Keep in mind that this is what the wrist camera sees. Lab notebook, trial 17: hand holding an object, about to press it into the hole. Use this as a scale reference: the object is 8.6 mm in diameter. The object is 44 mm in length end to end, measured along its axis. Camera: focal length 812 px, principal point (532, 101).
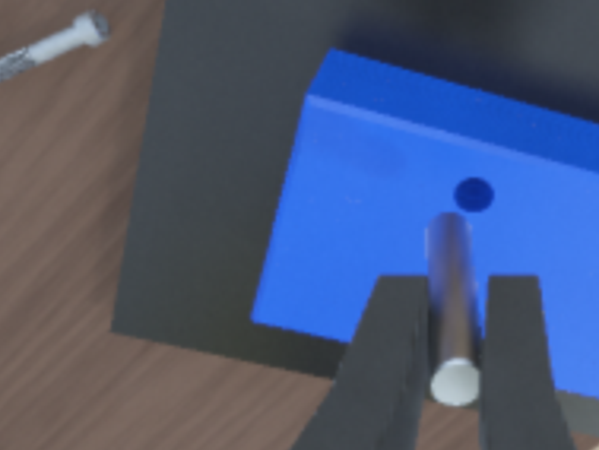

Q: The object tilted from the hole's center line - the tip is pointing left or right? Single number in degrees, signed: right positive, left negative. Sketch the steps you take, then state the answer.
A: Tip at (448, 229)
30 mm back along its center line: (454, 326)
If it were straight, that would be at (441, 327)
The difference has a component of 12.8 px right
At about 6.12 px/mm, that's 12.8 / 6.12 = 2.1 mm
Its back end leans asin(2.1 / 30) = 4° that way, so its tip points left
=> -4

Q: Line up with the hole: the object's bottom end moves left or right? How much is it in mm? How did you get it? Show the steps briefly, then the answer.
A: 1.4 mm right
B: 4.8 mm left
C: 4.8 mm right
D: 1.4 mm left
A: Tip at (448, 229), hole at (473, 195)
Gap along the axis ≈ 15.7 mm
Pushed straight in, it lands at (451, 190)
Its miss has a component of 22.5 px left
Scale that way ≈ 4.64 px/mm
Offset = 22.5 / 4.64 = 4.8 mm
=> C
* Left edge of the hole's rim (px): (453, 194)
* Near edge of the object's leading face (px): (449, 212)
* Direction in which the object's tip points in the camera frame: [-0.12, -0.39, 0.91]
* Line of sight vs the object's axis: 32°
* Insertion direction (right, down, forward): [-0.06, -0.39, 0.92]
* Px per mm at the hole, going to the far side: 4.0
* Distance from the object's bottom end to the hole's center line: 5.0 mm
